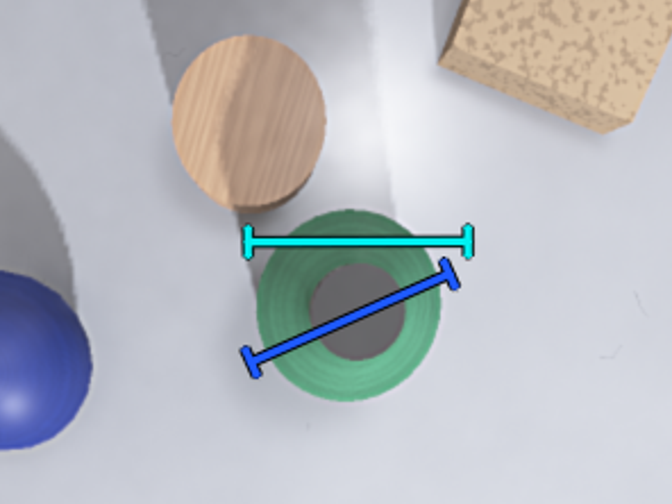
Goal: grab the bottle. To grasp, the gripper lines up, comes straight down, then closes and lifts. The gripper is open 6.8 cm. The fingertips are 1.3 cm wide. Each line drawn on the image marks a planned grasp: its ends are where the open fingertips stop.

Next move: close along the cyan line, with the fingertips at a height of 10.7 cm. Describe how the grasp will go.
It slips out as the fingers close.
